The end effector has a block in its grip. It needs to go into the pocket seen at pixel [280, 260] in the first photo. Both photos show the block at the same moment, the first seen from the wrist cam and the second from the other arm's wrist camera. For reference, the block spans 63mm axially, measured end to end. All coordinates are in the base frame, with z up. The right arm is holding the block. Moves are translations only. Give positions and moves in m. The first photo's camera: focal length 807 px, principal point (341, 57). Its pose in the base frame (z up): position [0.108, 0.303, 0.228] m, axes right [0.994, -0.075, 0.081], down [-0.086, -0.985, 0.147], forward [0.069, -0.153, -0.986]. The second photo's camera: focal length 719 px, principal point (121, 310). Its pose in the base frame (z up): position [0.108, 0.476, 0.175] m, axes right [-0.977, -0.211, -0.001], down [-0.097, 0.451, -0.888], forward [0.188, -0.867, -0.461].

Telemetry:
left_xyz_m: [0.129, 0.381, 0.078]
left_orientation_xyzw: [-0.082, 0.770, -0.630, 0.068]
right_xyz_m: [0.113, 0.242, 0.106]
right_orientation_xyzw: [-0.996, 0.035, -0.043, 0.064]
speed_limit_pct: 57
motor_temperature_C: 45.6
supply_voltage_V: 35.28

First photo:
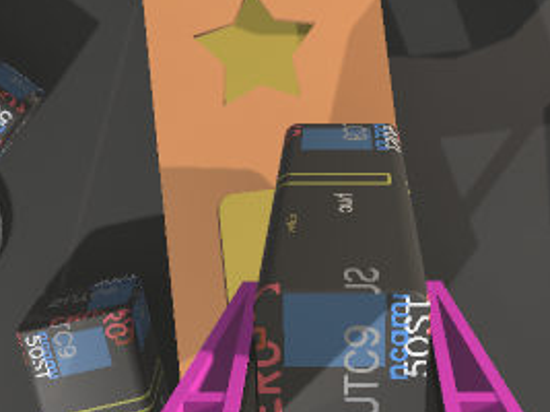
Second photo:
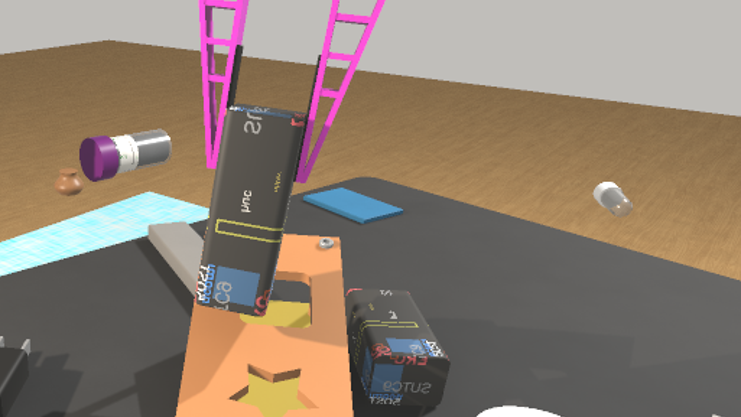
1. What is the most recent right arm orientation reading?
[-0.996, 0.035, -0.043, 0.064]
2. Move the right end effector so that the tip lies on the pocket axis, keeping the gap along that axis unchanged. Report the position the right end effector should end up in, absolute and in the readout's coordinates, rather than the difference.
[0.098, 0.227, 0.110]
